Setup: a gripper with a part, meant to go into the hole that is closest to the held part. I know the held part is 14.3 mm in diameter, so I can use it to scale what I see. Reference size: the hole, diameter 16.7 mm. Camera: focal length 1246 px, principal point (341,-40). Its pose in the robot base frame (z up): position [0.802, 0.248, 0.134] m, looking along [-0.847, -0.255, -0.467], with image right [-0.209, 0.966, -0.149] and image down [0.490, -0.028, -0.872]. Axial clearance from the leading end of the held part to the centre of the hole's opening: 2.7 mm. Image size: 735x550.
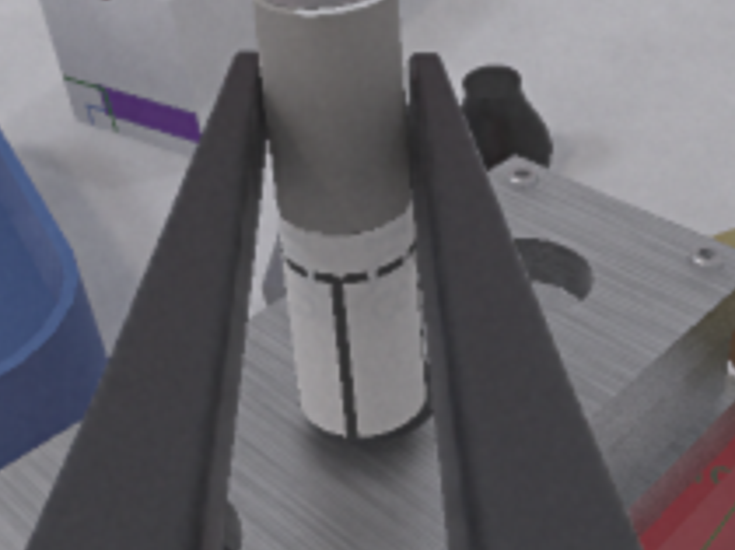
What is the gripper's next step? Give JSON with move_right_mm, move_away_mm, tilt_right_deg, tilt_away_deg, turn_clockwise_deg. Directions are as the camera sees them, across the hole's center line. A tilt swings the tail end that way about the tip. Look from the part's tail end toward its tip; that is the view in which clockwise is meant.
{"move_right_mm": 0.8, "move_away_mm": 3.9, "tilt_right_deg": 3, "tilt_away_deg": 0, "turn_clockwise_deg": 0}

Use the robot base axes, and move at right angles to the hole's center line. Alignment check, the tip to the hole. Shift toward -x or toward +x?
-x

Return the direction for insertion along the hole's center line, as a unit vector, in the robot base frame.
[0.15, -0.09, -0.98]

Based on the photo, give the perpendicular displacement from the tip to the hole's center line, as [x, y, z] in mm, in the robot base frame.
[-3.9, -0.1, -0.6]

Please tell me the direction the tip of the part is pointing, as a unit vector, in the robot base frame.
[0.13, -0.04, -0.99]
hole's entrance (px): (369,389)
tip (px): (363,393)
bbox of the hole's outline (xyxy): [298, 342, 442, 440]
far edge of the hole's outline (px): (368,342)
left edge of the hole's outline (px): (297,390)
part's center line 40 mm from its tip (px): (332,73)
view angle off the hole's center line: 50 degrees
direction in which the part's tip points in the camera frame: [0.08, 0.93, 0.36]
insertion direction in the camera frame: [0.03, 0.93, 0.36]
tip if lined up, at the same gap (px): (369,370)
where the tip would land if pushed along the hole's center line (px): (363,412)
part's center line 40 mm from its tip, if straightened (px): (355,70)
